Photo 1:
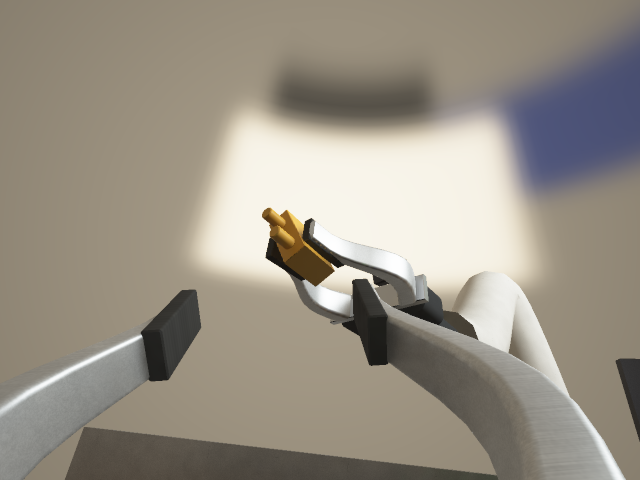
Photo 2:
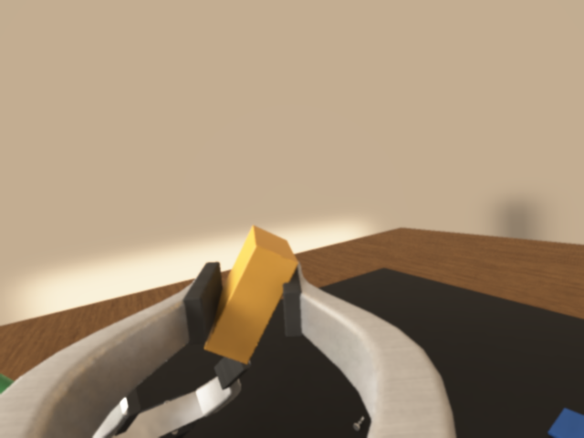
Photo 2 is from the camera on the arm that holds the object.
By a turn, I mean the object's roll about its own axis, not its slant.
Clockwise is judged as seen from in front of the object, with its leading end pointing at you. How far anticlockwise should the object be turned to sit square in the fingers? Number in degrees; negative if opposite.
-29.6
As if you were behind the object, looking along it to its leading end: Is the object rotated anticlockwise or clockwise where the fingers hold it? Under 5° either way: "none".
Clockwise
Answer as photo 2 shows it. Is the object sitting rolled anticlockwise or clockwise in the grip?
Clockwise
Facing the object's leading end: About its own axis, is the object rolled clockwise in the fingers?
No
